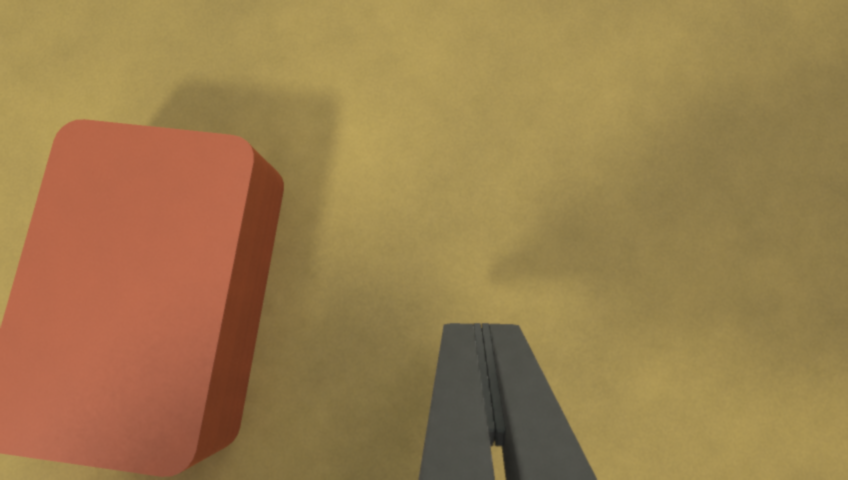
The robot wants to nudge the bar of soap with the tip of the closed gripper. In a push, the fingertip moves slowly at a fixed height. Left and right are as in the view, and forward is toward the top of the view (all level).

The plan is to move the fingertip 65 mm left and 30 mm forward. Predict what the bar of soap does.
It slides, and turns counterclockwise by about 20° (seen from above).

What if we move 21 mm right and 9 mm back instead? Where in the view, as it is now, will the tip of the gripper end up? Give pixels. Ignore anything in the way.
(573, 371)

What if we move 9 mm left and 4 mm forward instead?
(443, 313)
